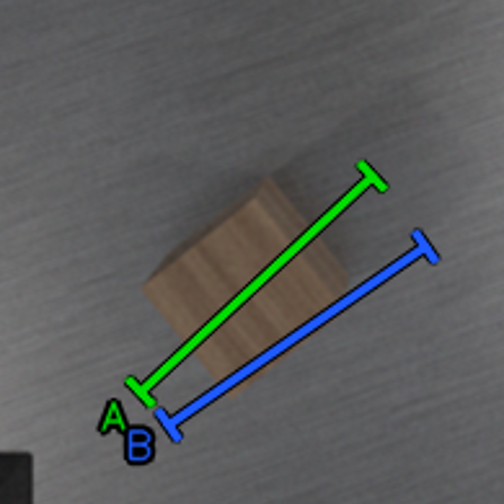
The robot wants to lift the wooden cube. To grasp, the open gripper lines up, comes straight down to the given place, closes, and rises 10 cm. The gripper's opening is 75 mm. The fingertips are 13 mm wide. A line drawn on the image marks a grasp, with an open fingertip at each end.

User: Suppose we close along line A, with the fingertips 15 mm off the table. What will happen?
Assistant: It's held firmly, and lifts cleanly.
